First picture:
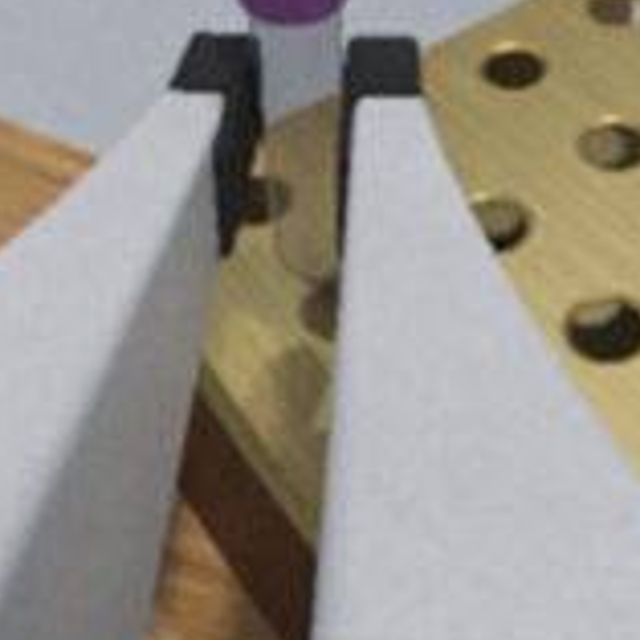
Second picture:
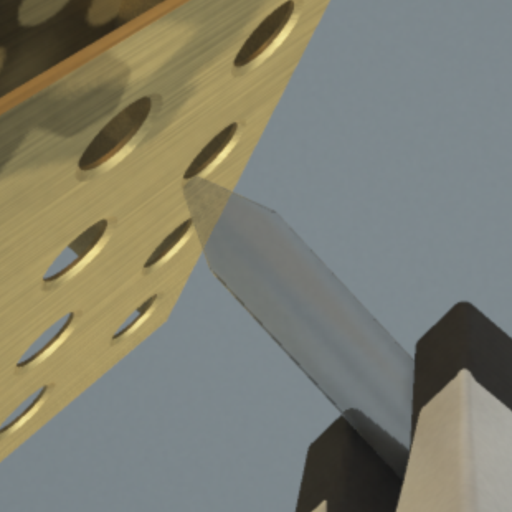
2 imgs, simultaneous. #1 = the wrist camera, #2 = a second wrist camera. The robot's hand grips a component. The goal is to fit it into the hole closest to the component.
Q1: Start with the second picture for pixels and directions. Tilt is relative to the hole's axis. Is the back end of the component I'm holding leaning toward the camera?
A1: Yes.
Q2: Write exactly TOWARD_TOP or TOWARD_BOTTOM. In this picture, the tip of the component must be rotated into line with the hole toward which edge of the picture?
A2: TOWARD_BOTTOM
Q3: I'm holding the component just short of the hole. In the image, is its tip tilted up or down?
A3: Up
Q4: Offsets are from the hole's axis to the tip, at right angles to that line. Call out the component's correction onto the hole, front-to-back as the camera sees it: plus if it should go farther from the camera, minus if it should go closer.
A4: +4.0 mm
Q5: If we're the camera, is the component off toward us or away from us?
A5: toward us
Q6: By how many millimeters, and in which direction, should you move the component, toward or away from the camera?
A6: 4.0 mm away from the camera
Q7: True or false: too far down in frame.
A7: False
